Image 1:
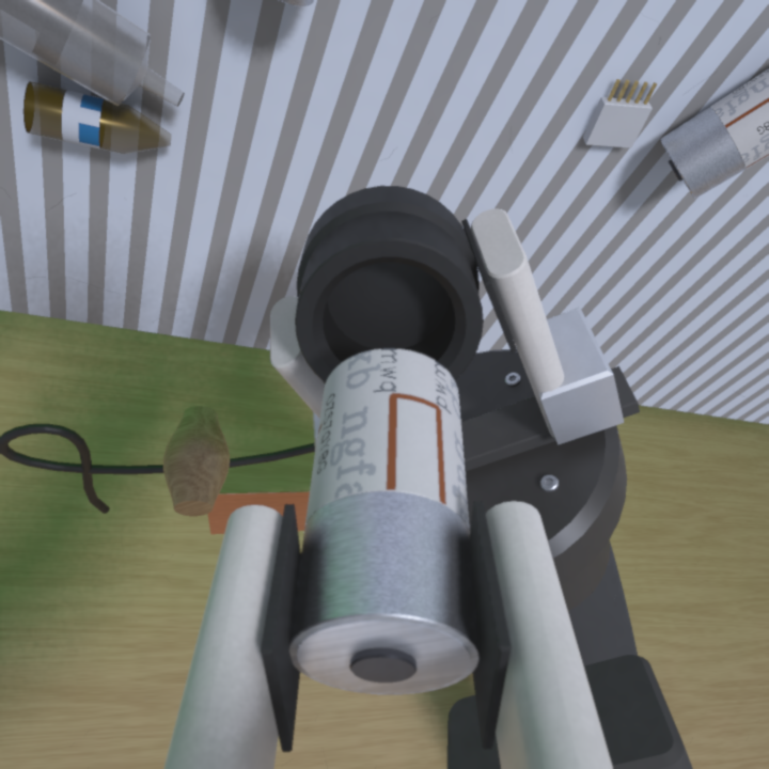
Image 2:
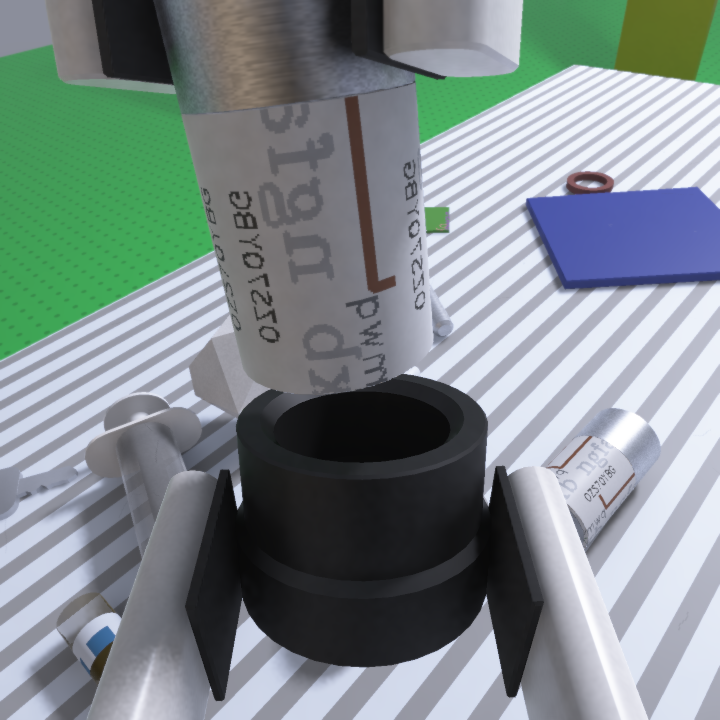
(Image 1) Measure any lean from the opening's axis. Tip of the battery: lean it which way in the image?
Left
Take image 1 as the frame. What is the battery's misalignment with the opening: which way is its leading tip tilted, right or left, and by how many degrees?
Right, 2 degrees
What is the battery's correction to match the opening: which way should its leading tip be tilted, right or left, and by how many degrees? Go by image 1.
Left, 2 degrees
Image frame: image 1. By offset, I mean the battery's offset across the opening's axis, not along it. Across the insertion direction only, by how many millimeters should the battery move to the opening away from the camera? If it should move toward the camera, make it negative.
-8 mm
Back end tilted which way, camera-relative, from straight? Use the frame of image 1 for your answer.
Away from the camera.
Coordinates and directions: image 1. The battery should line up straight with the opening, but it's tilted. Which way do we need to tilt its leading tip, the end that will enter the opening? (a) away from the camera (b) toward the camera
a
